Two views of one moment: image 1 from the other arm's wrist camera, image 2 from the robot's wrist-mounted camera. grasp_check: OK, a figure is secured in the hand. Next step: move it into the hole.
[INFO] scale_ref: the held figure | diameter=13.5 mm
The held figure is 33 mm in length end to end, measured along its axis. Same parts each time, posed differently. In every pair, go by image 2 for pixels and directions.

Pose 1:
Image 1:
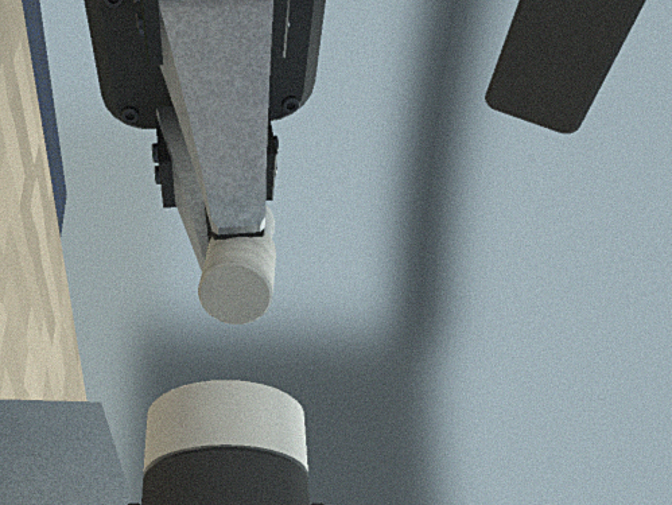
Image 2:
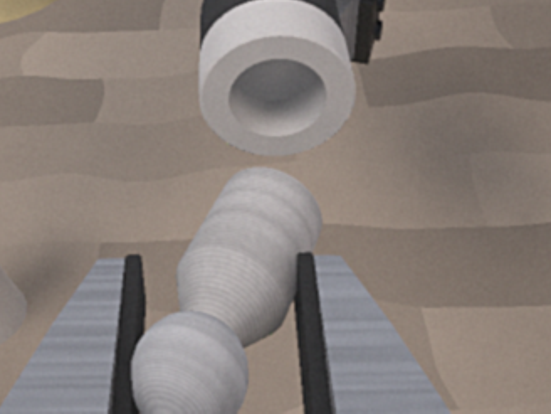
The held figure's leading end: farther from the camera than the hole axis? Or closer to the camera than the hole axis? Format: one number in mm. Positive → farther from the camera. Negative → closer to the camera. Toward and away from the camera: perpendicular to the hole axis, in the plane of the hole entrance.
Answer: -1.9
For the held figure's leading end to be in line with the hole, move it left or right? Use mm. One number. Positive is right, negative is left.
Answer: 2.2
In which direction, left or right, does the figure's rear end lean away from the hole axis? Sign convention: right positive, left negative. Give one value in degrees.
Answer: -21
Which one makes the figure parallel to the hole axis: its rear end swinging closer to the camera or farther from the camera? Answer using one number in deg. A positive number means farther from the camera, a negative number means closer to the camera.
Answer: 8
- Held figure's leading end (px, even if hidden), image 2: (272, 209)
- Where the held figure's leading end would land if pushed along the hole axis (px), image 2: (262, 90)
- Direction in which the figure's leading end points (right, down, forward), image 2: [0.37, -0.41, 0.83]
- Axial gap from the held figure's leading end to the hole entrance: 24.7 mm

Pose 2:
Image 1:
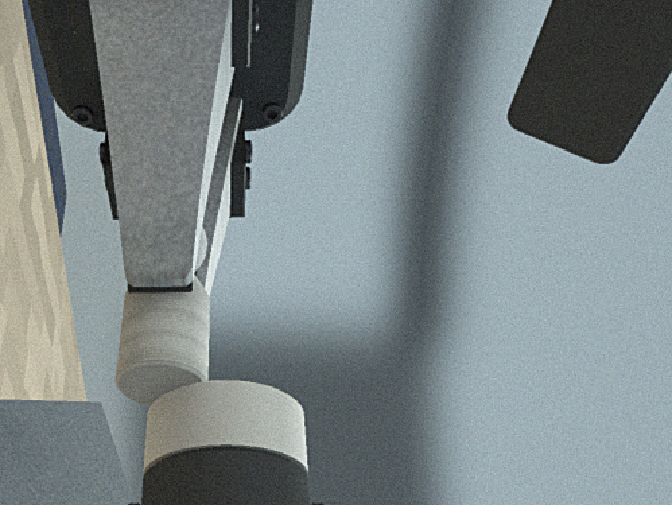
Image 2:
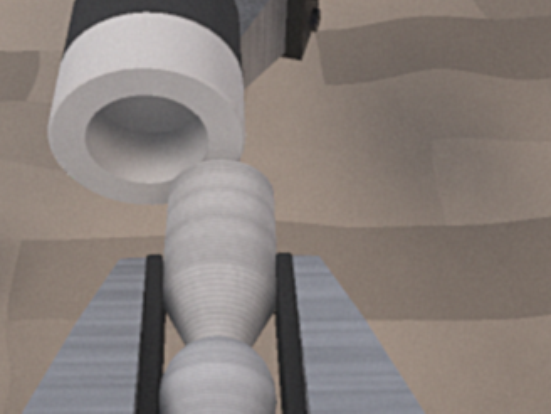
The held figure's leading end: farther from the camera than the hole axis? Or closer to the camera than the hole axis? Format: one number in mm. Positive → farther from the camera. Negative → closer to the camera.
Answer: 8.8
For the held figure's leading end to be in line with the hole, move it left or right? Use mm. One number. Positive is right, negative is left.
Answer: -9.5
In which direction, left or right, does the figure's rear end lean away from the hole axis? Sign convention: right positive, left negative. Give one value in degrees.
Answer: -2
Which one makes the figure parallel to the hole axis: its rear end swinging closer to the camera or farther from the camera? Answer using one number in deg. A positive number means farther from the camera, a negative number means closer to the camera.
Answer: 0
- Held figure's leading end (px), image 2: (221, 193)
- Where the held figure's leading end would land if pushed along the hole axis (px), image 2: (221, 191)
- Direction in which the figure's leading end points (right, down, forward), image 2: [0.02, -0.59, 0.81]
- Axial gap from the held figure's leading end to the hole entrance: 0.3 mm

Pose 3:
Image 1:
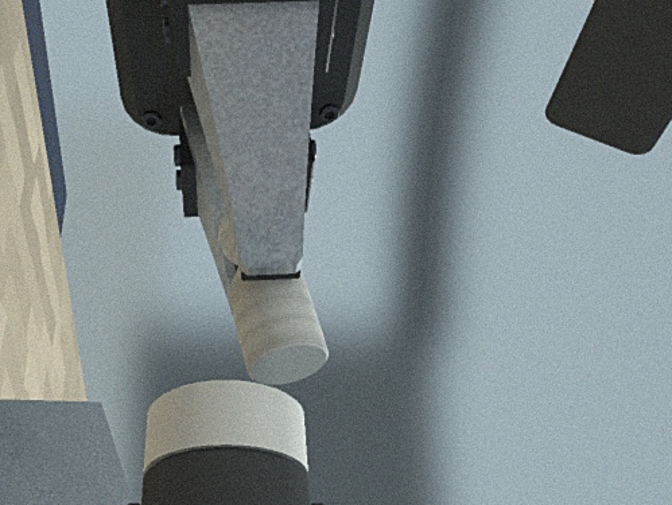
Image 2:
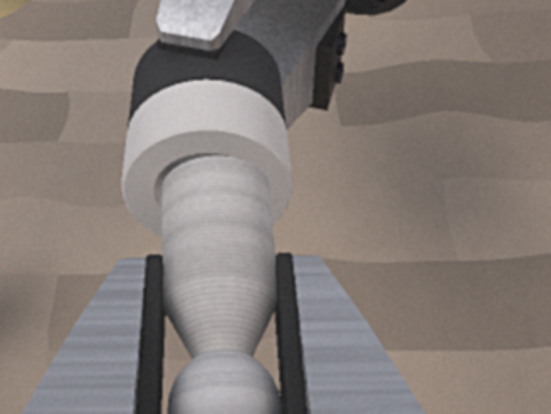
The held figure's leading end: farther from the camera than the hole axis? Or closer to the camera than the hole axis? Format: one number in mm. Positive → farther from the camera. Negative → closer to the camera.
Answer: -10.2
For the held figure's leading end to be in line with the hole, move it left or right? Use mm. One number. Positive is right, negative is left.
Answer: -1.1
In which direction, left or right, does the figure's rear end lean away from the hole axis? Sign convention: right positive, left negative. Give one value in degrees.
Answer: 1
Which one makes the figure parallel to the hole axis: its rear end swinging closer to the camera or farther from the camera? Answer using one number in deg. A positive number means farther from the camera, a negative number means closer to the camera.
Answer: -12
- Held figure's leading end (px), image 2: (215, 183)
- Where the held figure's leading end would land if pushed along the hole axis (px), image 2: (215, 138)
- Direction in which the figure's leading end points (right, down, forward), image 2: [-0.03, -0.72, 0.69]
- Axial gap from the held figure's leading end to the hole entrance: 8.2 mm
